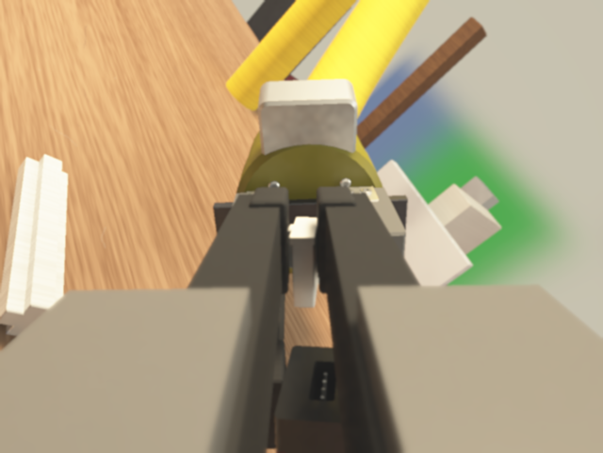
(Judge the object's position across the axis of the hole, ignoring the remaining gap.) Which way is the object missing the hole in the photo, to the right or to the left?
It's missing it to the left.
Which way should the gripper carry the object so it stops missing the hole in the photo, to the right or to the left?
It should carry it to the right.
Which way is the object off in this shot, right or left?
It's off to the left.
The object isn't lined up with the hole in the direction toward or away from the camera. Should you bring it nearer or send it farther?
Nearer
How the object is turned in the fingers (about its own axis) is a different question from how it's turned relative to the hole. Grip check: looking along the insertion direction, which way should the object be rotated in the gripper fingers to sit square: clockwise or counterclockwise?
Counterclockwise
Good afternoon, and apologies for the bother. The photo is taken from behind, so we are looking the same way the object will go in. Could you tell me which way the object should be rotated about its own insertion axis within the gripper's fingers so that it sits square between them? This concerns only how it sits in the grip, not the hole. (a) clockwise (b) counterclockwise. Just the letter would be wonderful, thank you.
b
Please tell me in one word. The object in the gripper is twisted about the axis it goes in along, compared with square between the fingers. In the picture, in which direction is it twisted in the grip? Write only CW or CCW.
CW
